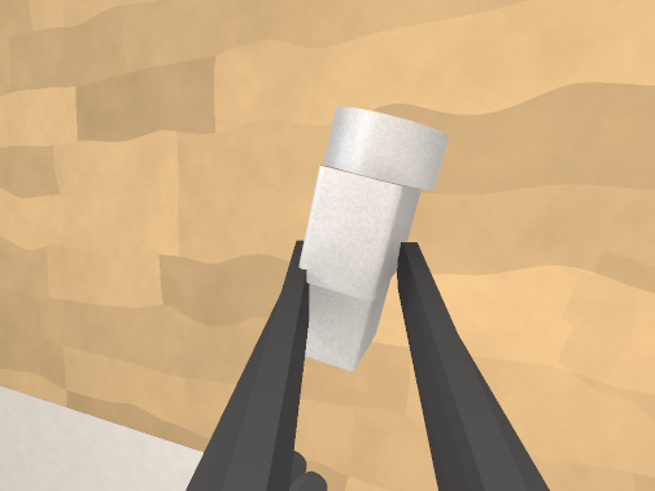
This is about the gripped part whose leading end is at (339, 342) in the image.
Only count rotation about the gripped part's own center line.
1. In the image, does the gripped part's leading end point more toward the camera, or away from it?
away

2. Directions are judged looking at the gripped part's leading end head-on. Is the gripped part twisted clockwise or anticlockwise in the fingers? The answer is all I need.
anticlockwise

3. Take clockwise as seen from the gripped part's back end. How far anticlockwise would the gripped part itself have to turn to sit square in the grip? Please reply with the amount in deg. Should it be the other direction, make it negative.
16
